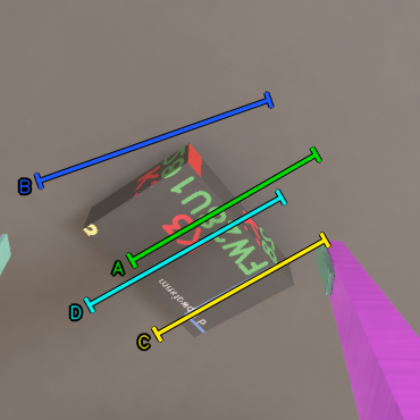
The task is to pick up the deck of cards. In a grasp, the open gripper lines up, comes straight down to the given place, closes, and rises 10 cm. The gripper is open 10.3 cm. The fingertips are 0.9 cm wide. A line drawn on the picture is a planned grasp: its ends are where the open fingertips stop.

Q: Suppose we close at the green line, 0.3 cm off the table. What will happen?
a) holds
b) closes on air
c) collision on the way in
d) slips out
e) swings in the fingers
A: a
